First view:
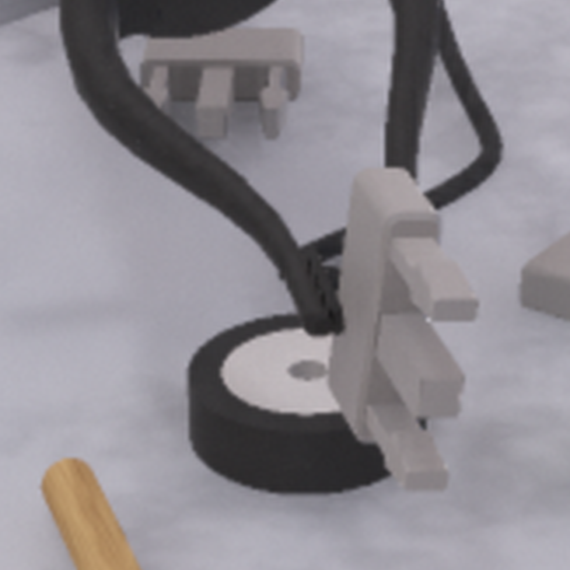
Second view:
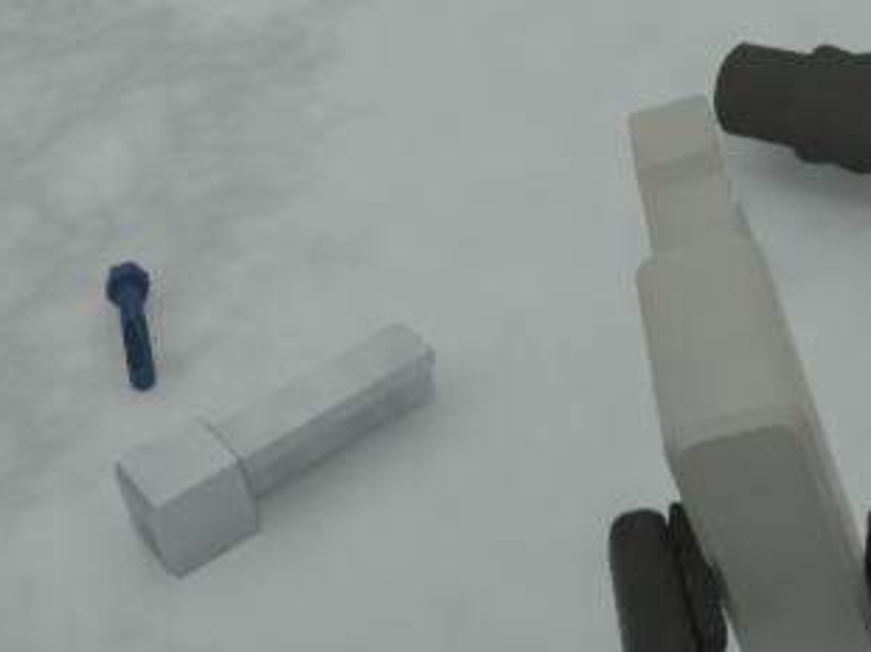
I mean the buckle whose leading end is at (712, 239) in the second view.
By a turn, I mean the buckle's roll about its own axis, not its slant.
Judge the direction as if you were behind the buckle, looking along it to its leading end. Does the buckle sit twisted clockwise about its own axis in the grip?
no
